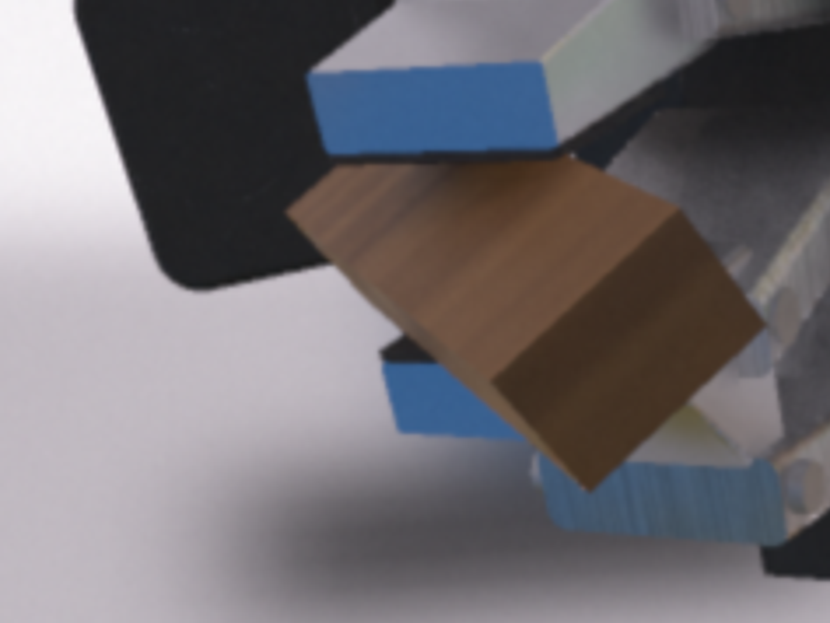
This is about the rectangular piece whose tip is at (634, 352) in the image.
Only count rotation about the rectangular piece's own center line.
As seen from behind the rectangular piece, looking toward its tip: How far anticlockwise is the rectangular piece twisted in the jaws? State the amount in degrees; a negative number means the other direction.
-27
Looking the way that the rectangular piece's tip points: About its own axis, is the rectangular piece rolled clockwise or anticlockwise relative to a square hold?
clockwise
